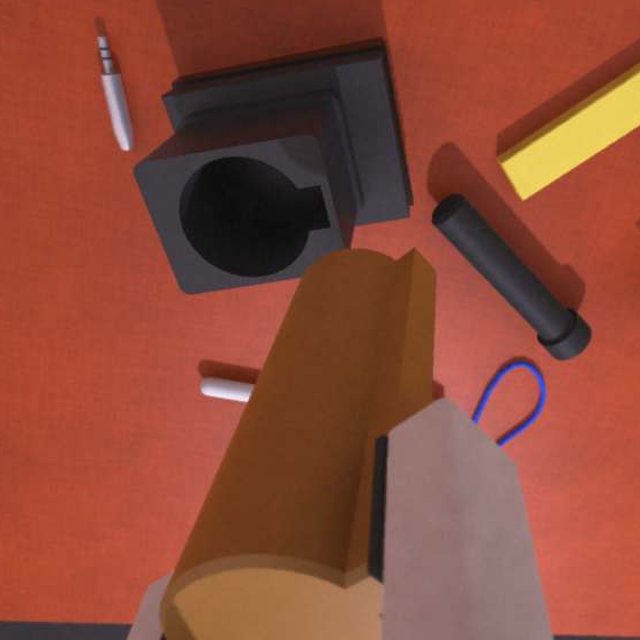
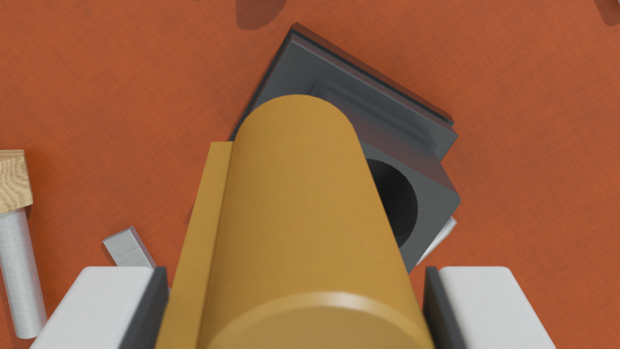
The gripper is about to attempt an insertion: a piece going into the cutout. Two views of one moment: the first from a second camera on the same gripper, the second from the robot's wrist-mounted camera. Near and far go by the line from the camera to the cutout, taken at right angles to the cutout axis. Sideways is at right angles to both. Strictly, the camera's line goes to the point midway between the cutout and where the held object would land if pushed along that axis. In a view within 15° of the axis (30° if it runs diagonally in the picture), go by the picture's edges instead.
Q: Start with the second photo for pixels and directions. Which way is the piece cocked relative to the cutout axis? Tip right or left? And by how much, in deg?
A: 3 degrees left
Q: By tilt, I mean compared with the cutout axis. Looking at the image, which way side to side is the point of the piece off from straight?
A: Left
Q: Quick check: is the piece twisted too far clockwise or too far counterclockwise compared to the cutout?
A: counterclockwise
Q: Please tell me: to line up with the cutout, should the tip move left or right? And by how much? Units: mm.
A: 18 mm right
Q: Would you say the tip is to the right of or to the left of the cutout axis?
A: left
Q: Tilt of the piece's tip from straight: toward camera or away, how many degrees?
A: Toward, 2°
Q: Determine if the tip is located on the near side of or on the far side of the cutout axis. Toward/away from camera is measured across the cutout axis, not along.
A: near side
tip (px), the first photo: (360, 304)
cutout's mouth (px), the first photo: (244, 219)
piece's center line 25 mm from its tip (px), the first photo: (347, 358)
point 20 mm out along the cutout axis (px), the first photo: (228, 247)
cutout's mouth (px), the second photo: (360, 212)
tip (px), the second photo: (296, 154)
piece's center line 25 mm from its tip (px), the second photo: (299, 192)
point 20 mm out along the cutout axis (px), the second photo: (365, 239)
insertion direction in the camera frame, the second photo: [0.00, -0.37, 0.93]
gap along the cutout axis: 31 mm
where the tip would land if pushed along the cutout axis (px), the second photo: (298, 121)
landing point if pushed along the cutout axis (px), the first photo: (366, 253)
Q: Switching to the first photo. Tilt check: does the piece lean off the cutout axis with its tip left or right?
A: right
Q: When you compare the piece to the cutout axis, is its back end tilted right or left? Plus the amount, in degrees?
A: 3 degrees left
